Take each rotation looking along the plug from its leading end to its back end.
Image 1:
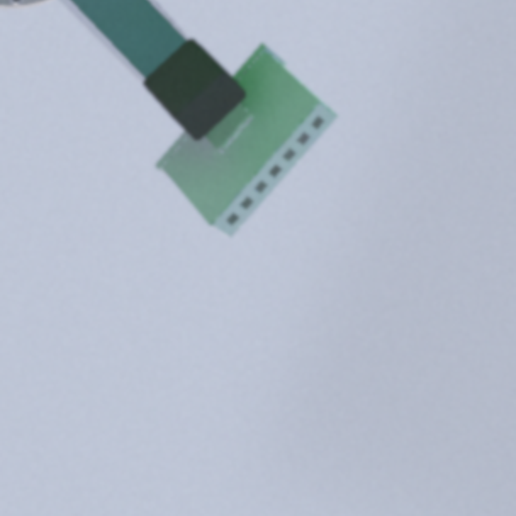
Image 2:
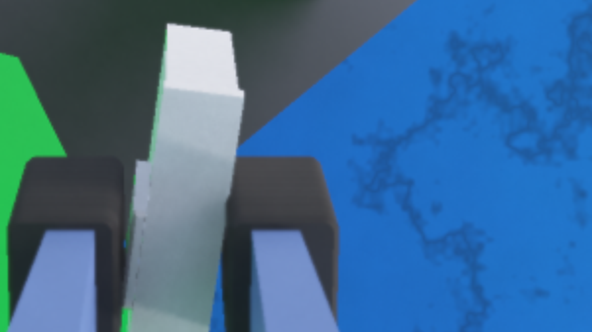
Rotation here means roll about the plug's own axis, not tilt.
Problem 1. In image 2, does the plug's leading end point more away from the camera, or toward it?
away
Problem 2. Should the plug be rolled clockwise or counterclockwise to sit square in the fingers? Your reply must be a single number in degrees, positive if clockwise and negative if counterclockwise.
+8
